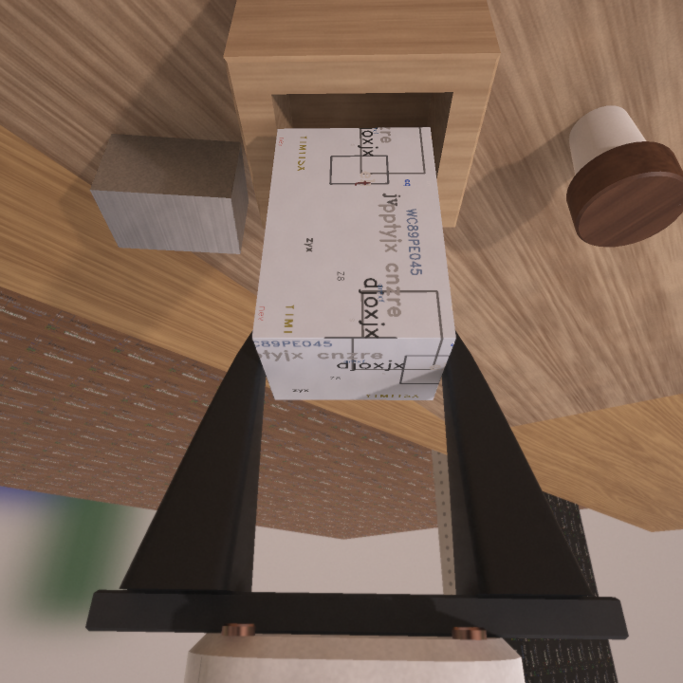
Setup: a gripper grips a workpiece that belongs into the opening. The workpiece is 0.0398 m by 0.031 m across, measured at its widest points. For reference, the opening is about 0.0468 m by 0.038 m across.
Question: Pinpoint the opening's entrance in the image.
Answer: (360, 155)

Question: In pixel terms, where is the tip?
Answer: (353, 175)

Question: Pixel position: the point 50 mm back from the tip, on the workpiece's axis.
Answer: (353, 321)

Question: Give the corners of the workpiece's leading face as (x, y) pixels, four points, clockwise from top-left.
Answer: (277, 128), (430, 126), (416, 213), (291, 214)

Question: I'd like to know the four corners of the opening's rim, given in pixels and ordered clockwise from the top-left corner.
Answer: (271, 94), (453, 92), (432, 203), (288, 204)

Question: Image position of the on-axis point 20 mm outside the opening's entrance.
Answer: (361, 204)

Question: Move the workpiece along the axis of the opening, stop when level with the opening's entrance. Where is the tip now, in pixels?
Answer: (353, 161)

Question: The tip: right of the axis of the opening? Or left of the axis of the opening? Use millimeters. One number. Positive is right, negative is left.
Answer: -2.1

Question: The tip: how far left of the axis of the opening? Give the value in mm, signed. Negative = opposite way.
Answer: 2.1

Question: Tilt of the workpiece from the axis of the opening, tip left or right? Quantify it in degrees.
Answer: 0 degrees

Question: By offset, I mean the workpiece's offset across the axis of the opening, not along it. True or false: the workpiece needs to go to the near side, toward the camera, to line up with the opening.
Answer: True

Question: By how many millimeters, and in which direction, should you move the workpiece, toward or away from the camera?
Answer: 2.0 mm toward the camera
